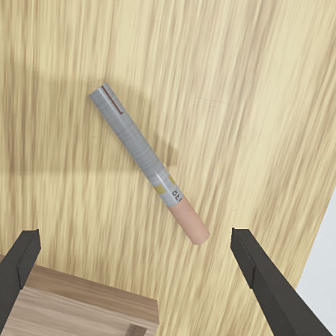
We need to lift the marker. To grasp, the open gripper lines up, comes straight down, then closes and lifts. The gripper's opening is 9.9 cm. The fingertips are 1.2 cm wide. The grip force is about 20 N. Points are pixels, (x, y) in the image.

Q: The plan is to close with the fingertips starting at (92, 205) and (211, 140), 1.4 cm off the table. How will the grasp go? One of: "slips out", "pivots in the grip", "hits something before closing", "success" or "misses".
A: slips out
